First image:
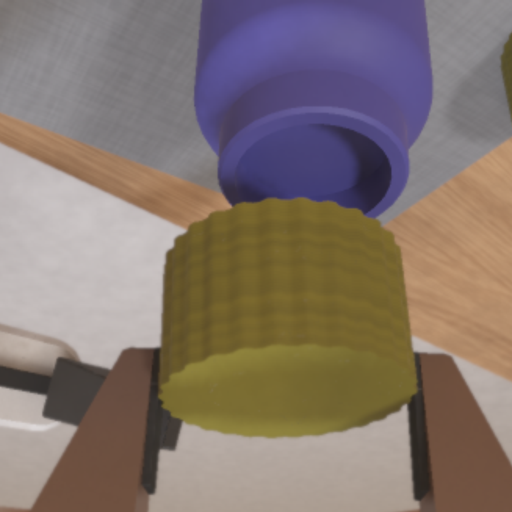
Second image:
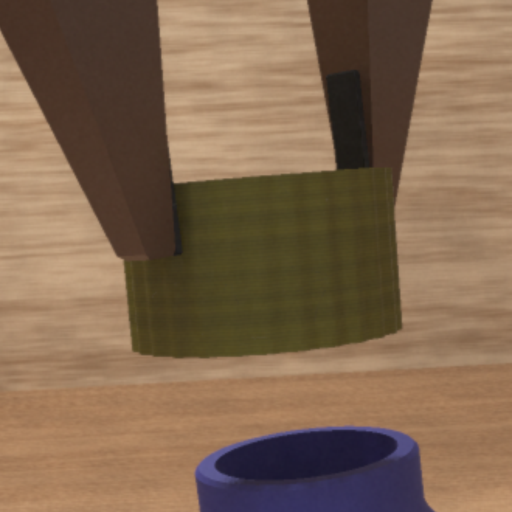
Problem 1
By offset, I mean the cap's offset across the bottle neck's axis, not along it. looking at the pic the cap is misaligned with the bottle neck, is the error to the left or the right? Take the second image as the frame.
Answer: to the left

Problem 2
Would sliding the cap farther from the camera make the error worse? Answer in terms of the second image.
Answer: No

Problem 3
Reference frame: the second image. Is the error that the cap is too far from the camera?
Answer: No

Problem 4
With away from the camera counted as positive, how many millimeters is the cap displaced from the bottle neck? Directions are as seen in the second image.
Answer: -4.6 mm

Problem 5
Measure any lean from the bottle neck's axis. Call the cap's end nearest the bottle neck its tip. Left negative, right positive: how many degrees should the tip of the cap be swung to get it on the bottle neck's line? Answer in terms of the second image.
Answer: 2°

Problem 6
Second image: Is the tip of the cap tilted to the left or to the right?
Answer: The tip is tilted to the left.

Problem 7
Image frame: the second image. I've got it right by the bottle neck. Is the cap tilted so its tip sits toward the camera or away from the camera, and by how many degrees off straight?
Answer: Tip toward the camera, 2°

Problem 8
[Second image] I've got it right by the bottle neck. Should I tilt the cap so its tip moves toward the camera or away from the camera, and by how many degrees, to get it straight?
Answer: Tip away from the camera, 2°
